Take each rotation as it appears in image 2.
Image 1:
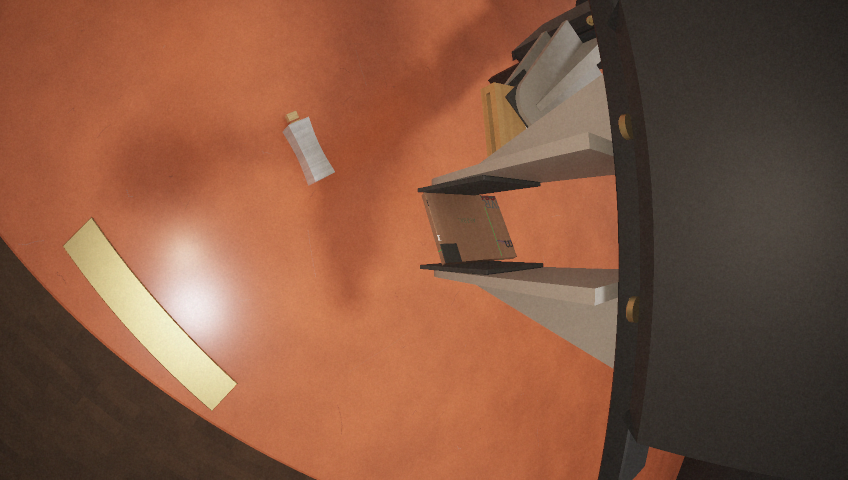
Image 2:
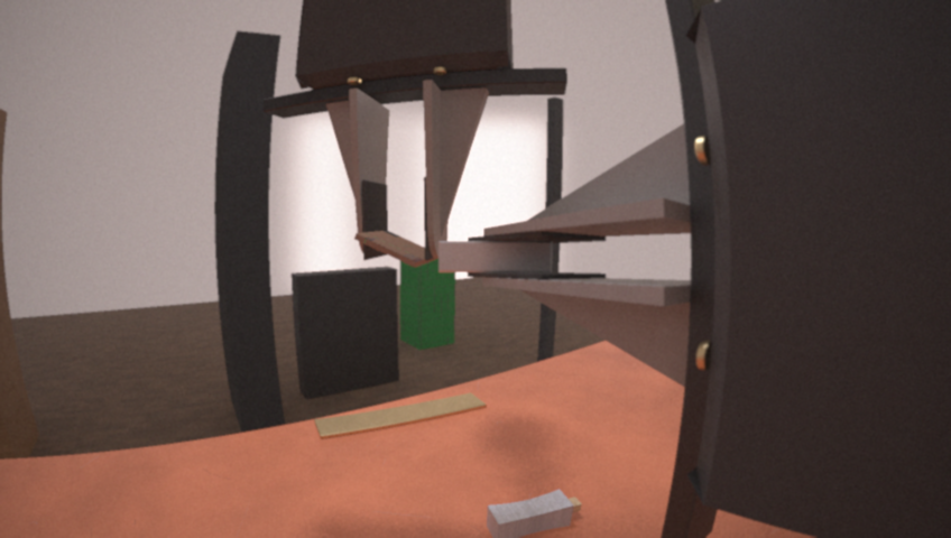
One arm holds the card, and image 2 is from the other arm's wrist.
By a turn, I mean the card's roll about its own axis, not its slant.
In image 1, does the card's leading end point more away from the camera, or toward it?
Away
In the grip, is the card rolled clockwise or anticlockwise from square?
Clockwise
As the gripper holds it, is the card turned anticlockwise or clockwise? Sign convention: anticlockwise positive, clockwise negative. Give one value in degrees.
-24
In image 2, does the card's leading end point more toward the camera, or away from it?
Toward
